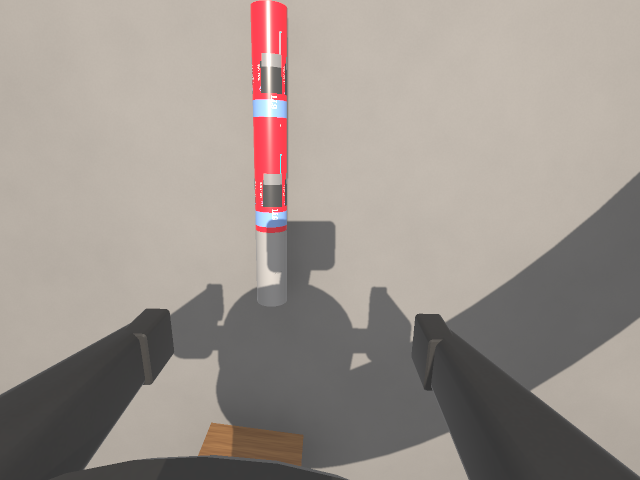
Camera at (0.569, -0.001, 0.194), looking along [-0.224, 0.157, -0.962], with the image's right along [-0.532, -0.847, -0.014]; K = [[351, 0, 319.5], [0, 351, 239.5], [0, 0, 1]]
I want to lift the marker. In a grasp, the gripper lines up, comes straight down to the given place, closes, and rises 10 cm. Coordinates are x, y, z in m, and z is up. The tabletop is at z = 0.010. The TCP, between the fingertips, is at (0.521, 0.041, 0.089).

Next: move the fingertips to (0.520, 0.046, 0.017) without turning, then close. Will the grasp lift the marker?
Yes

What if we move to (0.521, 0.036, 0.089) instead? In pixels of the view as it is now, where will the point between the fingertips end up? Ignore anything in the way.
(306, 326)

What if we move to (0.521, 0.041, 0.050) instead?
(300, 287)

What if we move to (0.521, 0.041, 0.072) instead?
(296, 311)
